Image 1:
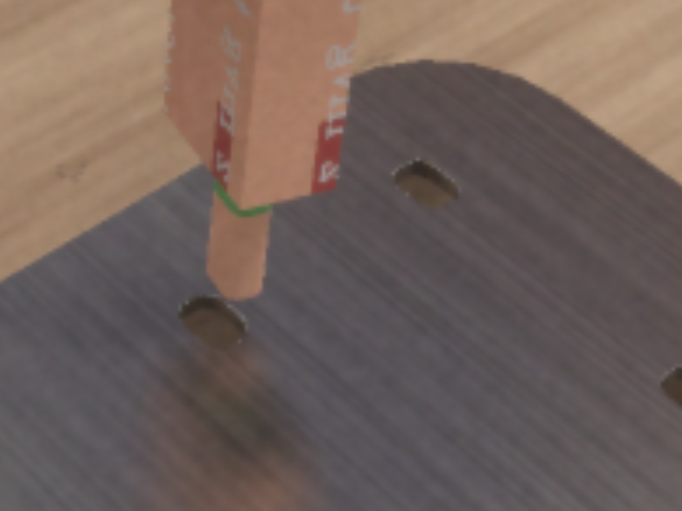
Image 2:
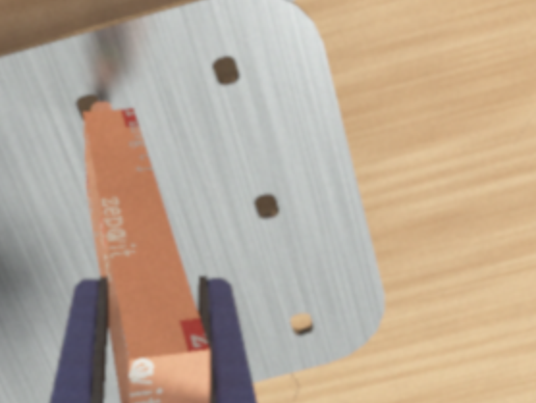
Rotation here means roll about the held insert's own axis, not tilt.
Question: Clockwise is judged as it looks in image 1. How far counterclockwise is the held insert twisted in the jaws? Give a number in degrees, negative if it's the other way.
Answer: 1
